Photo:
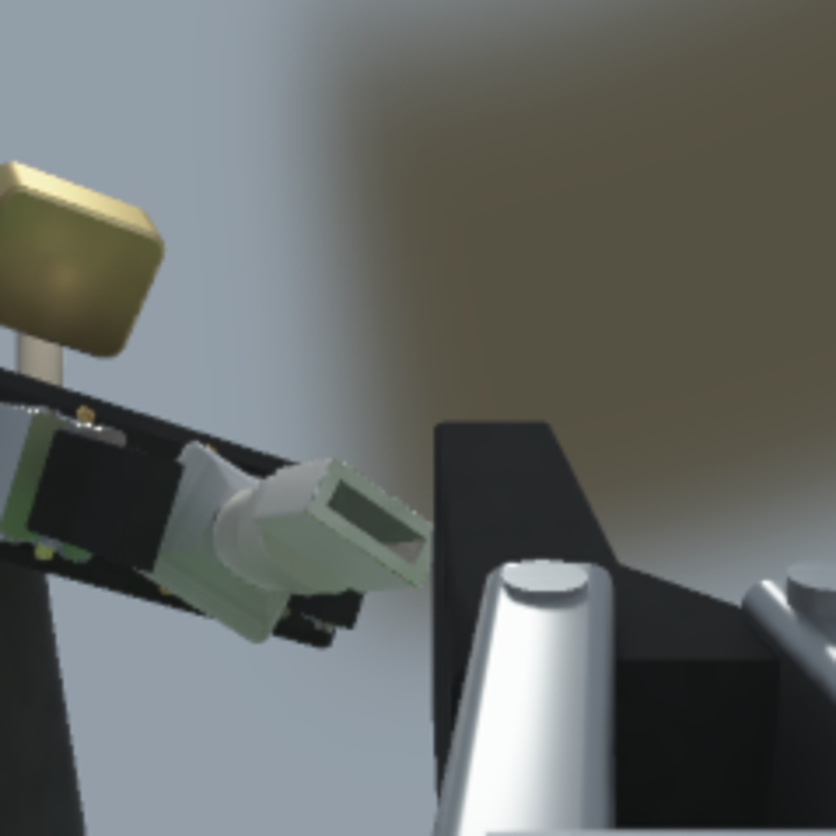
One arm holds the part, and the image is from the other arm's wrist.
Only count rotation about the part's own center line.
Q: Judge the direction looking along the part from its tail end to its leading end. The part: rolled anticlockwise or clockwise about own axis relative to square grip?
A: anticlockwise
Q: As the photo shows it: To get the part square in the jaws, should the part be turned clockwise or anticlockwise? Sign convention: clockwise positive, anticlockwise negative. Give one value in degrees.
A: -16
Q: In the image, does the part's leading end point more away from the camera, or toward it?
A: toward
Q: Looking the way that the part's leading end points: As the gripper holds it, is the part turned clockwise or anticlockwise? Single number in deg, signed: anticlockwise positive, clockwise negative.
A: 16
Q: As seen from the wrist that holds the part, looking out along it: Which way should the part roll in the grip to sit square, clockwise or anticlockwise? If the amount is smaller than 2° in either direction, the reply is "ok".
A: clockwise
